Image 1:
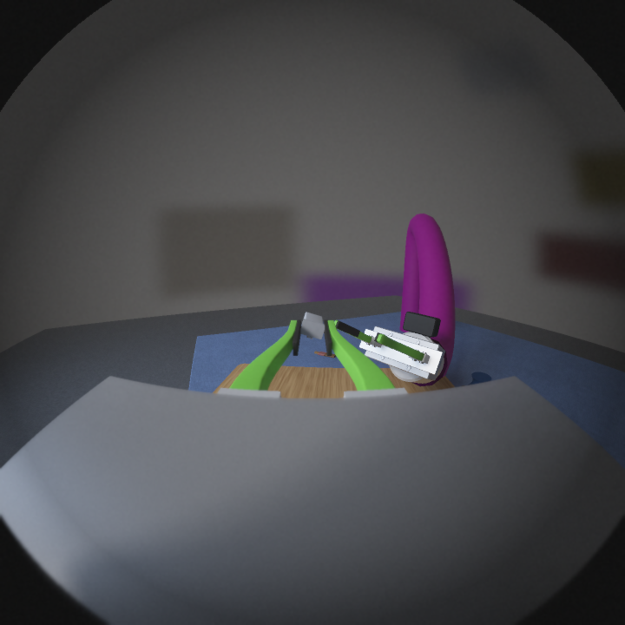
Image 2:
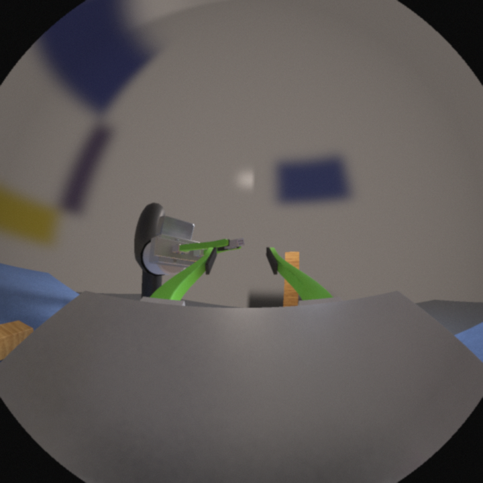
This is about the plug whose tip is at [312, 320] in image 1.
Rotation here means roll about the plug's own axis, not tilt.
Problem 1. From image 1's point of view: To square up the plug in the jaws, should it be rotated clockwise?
no

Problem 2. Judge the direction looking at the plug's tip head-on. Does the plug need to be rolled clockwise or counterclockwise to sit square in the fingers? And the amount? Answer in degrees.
clockwise, 17 degrees
